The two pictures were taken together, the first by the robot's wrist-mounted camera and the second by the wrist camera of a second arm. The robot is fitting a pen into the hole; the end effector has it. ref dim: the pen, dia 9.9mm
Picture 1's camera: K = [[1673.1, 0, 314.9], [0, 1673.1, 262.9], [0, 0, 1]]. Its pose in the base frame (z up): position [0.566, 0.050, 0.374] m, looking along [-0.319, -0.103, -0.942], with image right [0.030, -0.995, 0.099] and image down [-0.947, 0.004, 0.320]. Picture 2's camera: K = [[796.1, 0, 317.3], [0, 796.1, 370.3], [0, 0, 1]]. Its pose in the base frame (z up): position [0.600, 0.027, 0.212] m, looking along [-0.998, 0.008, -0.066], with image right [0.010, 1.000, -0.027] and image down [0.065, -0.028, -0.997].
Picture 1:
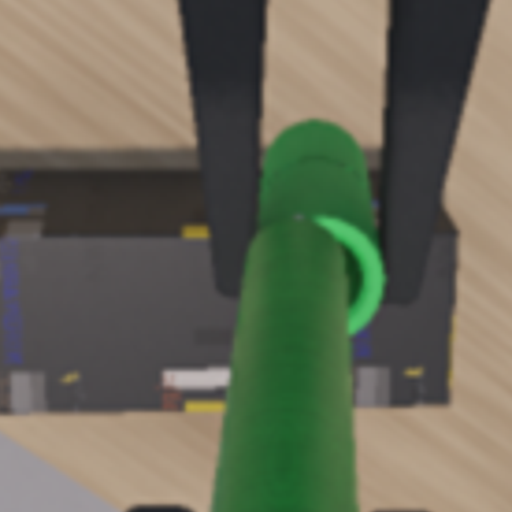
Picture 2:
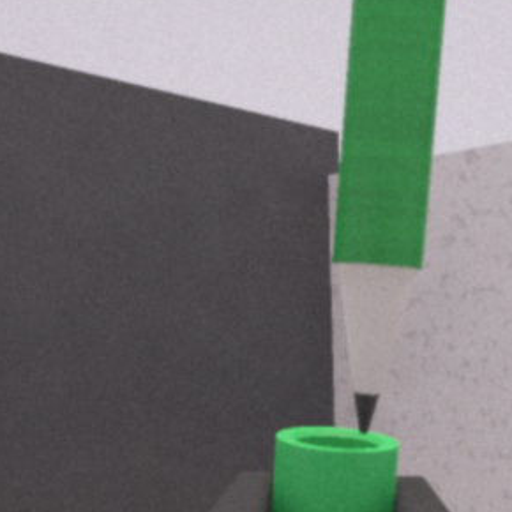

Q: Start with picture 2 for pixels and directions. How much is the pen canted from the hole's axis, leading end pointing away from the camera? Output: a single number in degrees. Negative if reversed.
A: 0

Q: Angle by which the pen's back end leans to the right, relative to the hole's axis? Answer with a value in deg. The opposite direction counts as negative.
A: 0

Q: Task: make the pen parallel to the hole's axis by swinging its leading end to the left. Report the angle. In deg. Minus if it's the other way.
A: 0

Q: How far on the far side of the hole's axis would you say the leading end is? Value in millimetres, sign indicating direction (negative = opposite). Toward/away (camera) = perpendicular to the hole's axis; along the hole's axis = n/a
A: -8
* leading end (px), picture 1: [297, 218]
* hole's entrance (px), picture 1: [317, 281]
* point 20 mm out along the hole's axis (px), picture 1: [319, 338]
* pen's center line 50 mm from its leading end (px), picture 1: [290, 375]
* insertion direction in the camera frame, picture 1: [-0.01, -0.28, 0.96]
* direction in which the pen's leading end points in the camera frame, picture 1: [0.00, -0.28, 0.96]
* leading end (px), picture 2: [363, 433]
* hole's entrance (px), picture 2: [337, 438]
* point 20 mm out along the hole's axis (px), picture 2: [349, 271]
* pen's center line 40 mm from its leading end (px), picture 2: [394, 59]
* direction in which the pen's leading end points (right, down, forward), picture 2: [-0.08, 0.99, 0.10]
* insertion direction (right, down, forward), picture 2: [-0.07, 0.99, 0.11]
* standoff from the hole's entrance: 2 mm
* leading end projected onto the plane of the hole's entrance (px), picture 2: [361, 453]
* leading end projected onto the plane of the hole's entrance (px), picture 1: [297, 213]
